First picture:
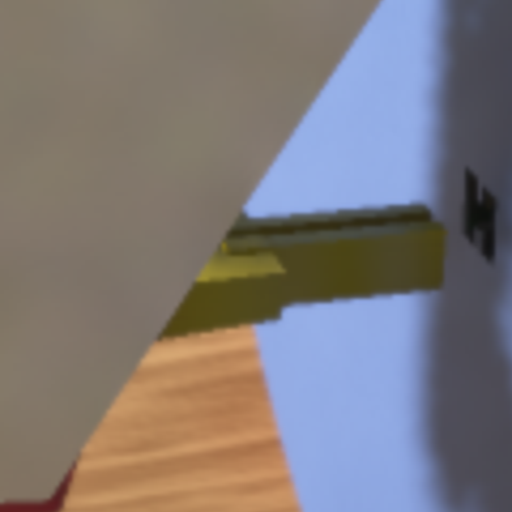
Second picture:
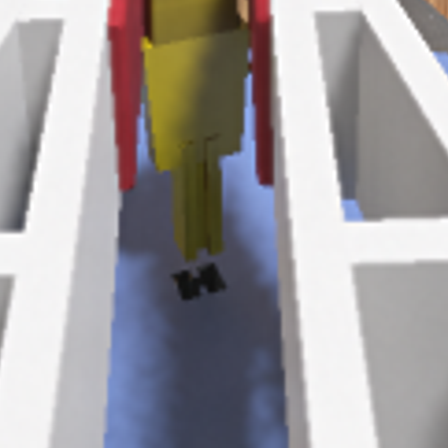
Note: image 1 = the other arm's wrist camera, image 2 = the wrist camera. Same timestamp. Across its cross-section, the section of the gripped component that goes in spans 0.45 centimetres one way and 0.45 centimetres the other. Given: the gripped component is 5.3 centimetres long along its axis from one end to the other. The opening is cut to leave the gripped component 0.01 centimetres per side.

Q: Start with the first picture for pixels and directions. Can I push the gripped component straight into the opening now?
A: No. Tilt the gripped component's tail end 4° down in the image, pivoting on its leading end. Shift the gripped component 1 mm up in the image and 2 mm toward the camera. Then slide it straight in.
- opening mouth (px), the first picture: (479, 216)
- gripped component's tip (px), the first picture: (433, 245)
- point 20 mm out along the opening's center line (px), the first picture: (198, 265)
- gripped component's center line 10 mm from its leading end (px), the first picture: (294, 259)
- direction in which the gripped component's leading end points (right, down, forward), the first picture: [0.92, -0.02, 0.39]
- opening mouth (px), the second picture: (199, 281)
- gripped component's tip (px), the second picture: (198, 246)
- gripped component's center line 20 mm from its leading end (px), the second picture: (193, 93)
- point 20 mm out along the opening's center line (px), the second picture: (183, 124)
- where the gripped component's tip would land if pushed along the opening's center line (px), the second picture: (200, 268)
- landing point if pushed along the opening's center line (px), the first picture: (473, 238)
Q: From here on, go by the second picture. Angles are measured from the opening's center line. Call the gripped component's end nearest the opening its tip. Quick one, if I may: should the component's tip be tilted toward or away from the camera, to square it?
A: Toward
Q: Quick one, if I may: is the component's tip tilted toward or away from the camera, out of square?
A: Away
